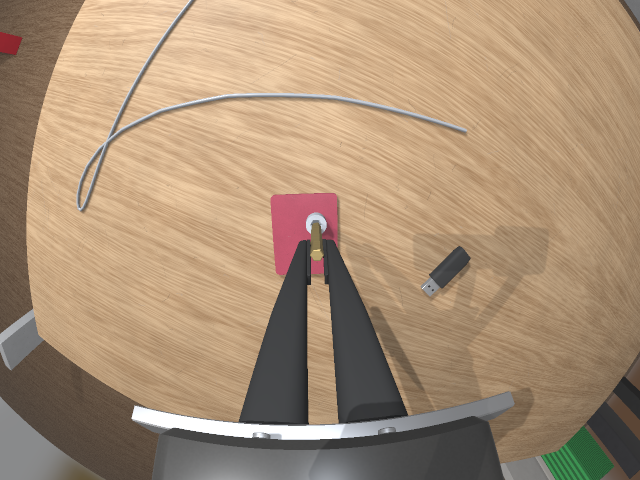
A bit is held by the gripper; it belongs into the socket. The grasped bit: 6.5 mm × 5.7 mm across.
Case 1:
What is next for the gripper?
It's lined up and straight, so push it straight in.
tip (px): (316, 226)
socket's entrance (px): (316, 225)
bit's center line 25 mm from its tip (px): (316, 236)
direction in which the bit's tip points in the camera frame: [-0.05, -0.30, 0.95]
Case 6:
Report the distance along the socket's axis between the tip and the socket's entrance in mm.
Hard to tell from nearly end-on: about 0 to 16 mm. A side view would settle it.
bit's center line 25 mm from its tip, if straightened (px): (316, 236)
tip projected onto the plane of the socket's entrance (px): (316, 225)
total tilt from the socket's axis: 0 deg
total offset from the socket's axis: 0.0 mm
